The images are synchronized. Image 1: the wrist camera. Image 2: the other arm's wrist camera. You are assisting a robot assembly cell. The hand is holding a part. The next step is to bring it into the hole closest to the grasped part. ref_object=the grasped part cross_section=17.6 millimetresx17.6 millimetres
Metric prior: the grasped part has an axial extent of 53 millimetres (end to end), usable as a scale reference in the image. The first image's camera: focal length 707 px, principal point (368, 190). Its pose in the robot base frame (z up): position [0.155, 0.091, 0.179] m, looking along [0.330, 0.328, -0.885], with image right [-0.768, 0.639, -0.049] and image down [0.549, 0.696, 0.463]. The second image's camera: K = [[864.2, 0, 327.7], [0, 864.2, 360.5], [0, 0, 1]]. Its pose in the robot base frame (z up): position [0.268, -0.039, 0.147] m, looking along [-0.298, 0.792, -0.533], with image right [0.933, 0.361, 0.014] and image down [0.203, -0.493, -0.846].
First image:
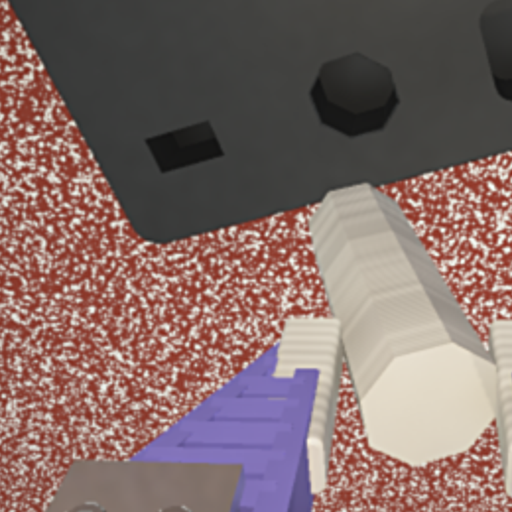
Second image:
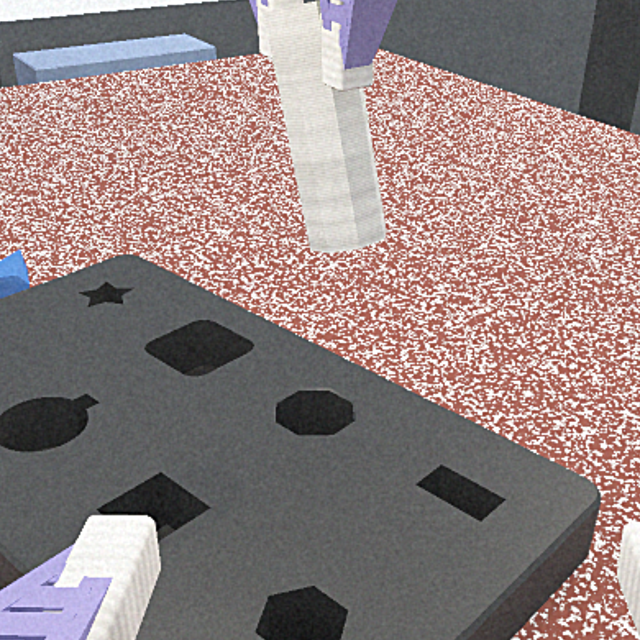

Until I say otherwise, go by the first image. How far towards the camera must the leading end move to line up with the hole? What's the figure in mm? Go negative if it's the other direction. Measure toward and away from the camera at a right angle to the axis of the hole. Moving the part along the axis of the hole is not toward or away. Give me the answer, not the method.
+10.0
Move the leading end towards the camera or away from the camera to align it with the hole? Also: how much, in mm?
Towards, 10.0 mm
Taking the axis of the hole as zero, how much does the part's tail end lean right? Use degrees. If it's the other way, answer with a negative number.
+13
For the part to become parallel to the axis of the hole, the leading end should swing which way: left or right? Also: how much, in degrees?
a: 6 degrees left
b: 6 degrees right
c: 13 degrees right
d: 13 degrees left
c
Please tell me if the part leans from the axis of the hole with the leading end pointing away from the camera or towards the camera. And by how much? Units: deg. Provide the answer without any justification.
Away, 7 degrees
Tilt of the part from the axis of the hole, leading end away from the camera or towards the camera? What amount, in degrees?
Away, 7 degrees
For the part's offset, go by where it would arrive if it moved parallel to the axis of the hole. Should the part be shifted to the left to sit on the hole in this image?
Yes
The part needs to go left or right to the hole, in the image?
Left
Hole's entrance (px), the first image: (353, 97)
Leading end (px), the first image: (355, 228)
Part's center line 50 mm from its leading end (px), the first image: (426, 392)
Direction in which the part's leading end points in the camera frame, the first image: [-0.20, -0.38, 0.90]
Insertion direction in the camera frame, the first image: [0.05, -0.46, 0.88]
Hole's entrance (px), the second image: (314, 410)
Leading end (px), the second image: (348, 240)
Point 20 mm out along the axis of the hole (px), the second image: (315, 343)
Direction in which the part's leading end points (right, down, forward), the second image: [0.18, 0.91, 0.37]
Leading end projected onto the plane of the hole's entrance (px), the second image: (344, 393)
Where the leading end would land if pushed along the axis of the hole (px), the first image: (367, 138)
